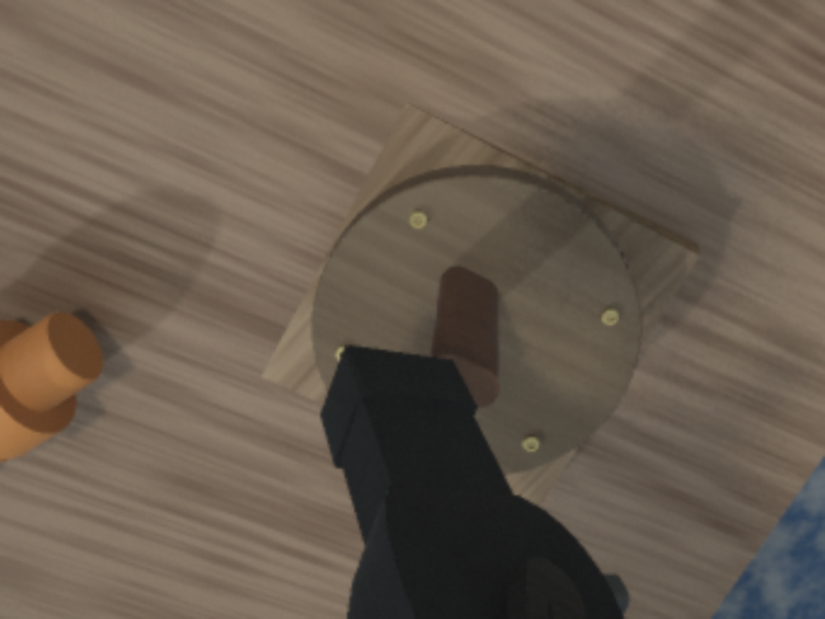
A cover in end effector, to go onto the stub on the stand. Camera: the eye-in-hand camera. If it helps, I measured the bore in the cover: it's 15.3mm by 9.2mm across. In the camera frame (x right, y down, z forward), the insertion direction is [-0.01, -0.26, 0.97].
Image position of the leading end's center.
[388, 388]

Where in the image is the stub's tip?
[463, 381]

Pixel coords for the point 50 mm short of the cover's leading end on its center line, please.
[474, 604]

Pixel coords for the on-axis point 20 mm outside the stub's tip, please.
[460, 437]

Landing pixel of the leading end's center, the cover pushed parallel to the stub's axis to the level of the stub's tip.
[396, 346]

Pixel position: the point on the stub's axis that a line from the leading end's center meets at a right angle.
[461, 425]

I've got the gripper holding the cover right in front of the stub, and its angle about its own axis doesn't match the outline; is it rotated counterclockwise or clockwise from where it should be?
It's rotated 8° counterclockwise from where it should be.

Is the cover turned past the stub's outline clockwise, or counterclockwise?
counterclockwise

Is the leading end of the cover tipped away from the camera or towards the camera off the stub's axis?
towards

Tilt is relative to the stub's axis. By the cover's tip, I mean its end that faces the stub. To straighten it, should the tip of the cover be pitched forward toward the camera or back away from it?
The tip should be pitched back away from the camera.

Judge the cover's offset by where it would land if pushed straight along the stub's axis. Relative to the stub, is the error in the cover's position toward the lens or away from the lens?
Toward the lens

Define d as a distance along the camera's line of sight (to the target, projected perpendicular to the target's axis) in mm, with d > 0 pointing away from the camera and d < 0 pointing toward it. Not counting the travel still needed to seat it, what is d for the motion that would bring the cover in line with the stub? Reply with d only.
6
